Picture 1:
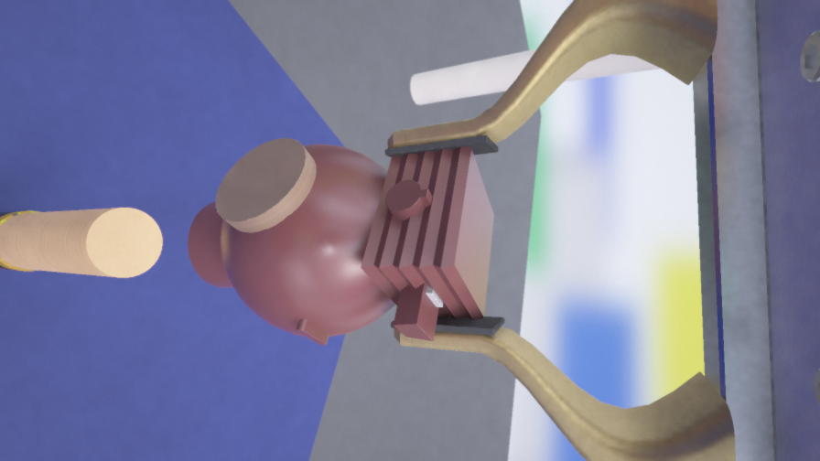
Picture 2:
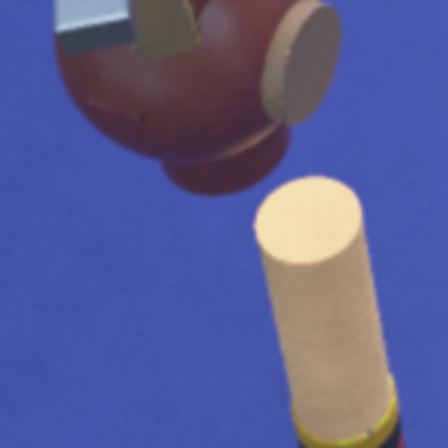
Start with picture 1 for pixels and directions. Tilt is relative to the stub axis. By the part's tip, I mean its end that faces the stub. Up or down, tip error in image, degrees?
Down 2°
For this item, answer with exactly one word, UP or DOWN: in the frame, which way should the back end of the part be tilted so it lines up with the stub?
DOWN
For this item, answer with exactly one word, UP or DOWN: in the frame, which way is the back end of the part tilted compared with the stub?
UP
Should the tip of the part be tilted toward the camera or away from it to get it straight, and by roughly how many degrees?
Away from the camera, 3°
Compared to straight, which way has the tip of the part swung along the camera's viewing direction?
Toward the camera
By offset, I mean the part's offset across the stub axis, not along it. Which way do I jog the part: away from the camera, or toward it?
toward
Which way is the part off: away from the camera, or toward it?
away
